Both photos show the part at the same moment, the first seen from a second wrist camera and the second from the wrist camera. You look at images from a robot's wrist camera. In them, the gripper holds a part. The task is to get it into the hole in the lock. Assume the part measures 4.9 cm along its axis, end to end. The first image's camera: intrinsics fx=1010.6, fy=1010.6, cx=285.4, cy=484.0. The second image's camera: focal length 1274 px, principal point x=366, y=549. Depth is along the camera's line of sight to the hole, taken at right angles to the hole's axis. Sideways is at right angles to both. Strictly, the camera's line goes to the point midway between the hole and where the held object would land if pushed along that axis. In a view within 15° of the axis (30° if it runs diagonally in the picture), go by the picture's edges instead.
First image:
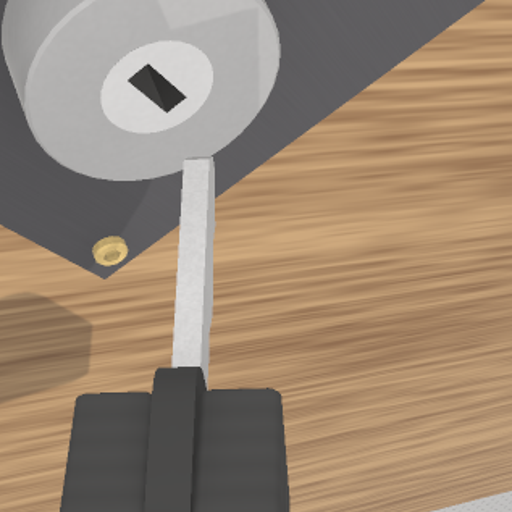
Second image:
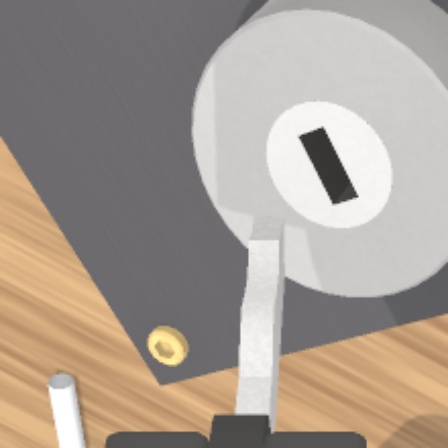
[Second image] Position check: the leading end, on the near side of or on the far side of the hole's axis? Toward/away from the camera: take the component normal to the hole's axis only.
Far side
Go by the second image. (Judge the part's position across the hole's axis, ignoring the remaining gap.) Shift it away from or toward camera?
Toward
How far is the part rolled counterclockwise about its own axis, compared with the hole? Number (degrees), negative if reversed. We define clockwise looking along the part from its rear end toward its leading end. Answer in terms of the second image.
-29
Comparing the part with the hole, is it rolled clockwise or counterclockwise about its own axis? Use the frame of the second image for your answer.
Clockwise
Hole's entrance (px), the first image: x=157, y=88
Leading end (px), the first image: x=201, y=164
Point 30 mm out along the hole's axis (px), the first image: x=248, y=303
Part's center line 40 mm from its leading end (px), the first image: x=186, y=491
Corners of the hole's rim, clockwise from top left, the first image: x=126, y=80, x=147, y=62, x=187, y=97, x=166, y=113
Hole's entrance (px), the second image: x=328, y=166
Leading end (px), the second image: x=269, y=225
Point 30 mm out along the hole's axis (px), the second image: x=195, y=333
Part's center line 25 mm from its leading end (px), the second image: x=254, y=420
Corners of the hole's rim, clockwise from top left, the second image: x=298, y=135, x=323, y=126, x=358, y=197, x=333, y=205
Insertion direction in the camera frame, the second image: [0.35, -0.66, 0.67]
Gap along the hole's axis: 11.9 mm
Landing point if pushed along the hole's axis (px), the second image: x=317, y=166
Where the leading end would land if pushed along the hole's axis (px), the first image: x=167, y=84
